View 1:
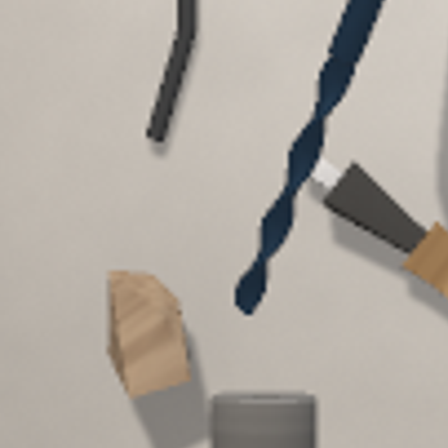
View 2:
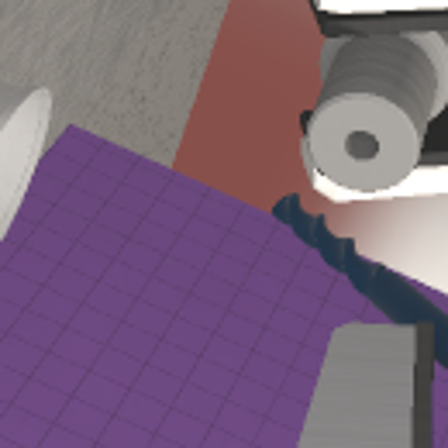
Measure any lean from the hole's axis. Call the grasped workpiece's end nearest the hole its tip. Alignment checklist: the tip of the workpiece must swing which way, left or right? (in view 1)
right

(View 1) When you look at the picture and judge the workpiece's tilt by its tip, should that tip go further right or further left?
The tip should go further right.

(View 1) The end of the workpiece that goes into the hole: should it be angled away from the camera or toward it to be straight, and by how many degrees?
Toward the camera, 28°

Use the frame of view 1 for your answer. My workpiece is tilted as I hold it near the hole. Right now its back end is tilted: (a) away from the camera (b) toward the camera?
b

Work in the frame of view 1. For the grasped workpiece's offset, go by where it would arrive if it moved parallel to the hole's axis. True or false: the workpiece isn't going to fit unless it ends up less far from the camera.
True

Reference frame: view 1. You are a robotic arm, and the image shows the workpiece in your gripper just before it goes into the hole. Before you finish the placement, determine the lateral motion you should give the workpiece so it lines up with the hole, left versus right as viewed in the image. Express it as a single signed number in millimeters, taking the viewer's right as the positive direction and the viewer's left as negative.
+2.3 mm

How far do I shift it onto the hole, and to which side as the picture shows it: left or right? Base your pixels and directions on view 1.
2.3 mm to the right
